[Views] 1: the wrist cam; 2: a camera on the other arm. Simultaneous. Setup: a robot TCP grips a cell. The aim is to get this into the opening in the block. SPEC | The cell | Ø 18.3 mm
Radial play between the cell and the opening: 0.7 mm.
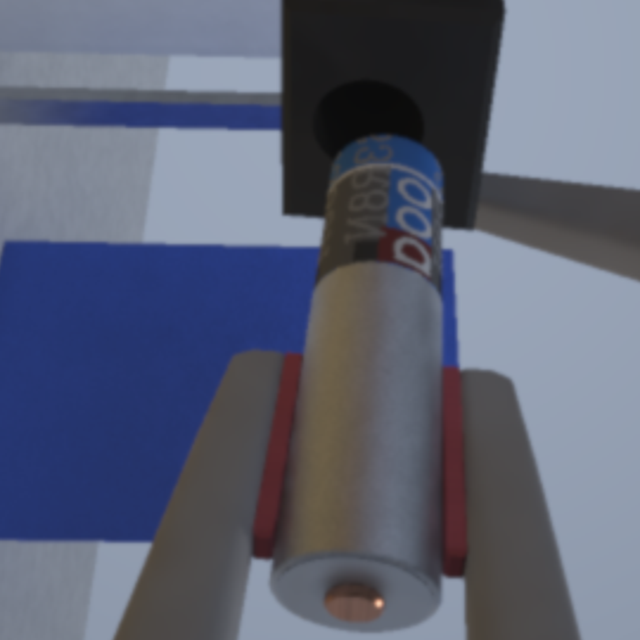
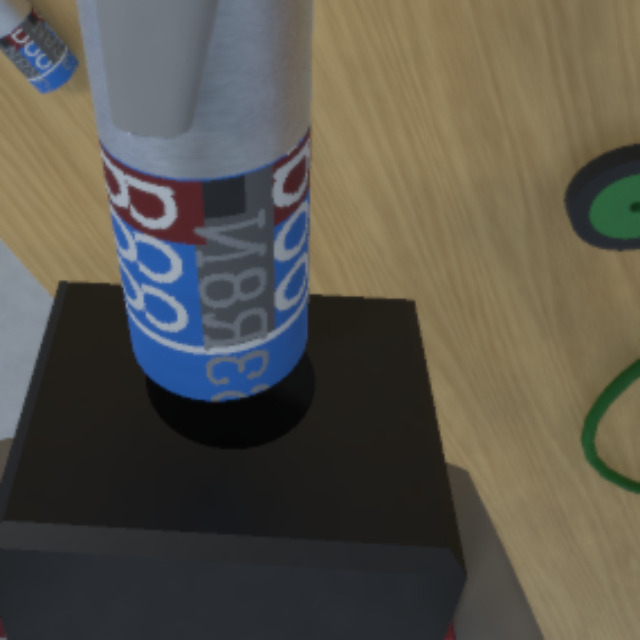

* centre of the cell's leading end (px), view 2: [219, 331]
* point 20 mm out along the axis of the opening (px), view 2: [236, 247]

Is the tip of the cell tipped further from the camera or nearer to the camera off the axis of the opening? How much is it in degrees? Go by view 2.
0 degrees

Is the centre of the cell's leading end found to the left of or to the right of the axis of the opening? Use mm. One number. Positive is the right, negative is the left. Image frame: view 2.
-1

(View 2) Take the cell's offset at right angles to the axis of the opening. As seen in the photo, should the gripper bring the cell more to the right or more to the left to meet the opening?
It should bring it more to the right.
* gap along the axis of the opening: 12 mm
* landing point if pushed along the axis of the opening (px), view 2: [217, 402]
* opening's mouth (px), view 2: [230, 375]
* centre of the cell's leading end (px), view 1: [386, 176]
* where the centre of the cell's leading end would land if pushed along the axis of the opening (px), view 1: [389, 135]
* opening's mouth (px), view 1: [368, 127]
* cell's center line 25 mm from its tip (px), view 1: [377, 296]
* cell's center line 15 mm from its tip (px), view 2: [211, 221]
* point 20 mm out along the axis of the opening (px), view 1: [360, 201]

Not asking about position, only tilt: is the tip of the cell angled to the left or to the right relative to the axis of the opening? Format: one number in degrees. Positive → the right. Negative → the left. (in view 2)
4

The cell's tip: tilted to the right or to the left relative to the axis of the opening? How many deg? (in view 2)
right, 4 degrees

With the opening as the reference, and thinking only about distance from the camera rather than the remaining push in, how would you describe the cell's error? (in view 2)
Closer to the camera than the target

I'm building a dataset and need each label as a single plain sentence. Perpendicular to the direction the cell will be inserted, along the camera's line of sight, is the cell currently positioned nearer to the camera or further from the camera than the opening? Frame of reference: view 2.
It is positioned nearer to the camera.
